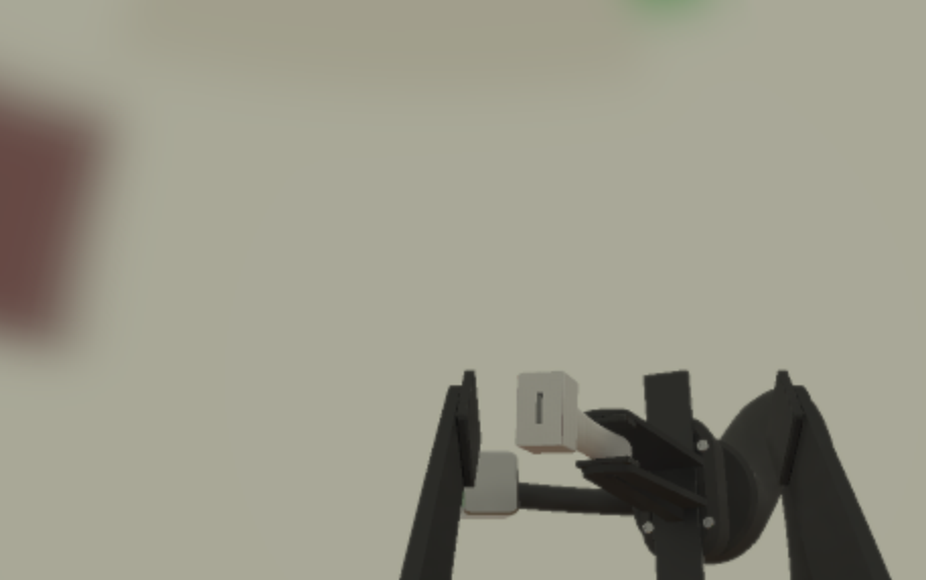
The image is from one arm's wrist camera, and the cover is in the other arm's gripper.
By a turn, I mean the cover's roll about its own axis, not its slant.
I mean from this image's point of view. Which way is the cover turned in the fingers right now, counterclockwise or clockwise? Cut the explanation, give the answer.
Clockwise
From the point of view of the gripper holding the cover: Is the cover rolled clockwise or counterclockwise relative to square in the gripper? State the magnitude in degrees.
Counterclockwise, 4°
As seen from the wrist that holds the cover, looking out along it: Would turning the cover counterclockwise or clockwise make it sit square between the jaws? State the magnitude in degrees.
Clockwise, 4°
